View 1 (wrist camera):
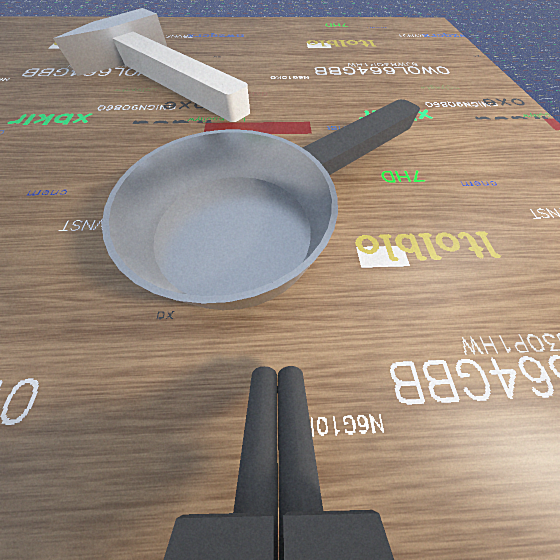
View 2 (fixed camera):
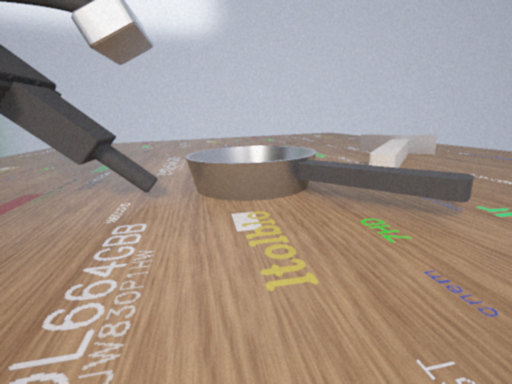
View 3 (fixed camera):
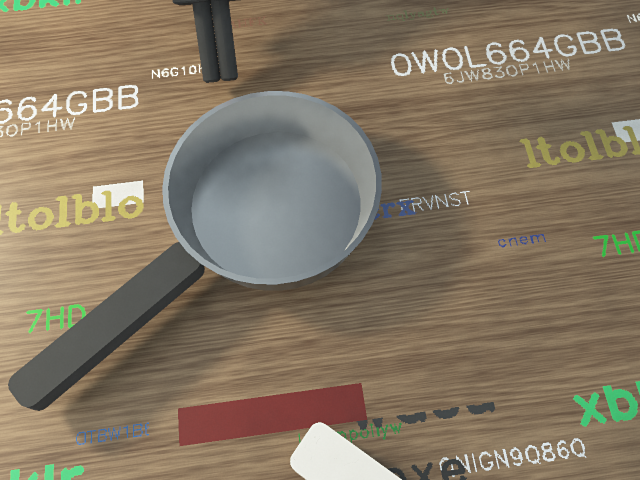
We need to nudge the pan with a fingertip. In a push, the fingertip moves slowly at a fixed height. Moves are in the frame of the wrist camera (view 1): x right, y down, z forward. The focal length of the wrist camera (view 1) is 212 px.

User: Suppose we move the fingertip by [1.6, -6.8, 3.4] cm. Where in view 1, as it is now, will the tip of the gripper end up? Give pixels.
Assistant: [302, 245]

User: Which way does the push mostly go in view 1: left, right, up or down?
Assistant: up

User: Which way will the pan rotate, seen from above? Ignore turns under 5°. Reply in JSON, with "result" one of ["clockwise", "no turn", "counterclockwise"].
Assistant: {"result": "counterclockwise"}

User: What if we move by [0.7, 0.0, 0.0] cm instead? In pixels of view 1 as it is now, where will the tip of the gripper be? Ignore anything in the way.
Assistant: [292, 373]

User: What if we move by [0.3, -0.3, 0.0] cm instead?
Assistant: [283, 368]
